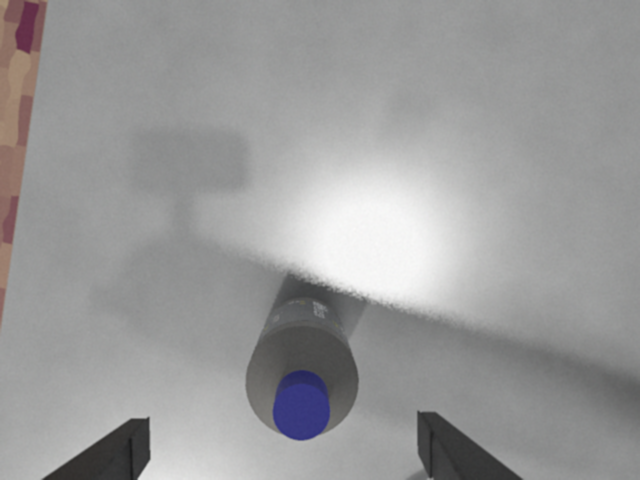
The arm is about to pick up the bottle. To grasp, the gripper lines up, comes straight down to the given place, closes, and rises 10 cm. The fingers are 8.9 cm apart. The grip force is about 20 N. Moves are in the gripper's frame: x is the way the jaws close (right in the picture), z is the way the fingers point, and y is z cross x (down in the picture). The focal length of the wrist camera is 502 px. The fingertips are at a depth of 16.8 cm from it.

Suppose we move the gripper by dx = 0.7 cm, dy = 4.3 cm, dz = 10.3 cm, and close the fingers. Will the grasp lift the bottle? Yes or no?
No

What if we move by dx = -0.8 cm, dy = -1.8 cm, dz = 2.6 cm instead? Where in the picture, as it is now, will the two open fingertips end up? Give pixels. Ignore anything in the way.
(149, 362) and (382, 357)

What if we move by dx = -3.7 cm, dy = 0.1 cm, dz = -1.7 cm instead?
(4, 469) and (305, 461)
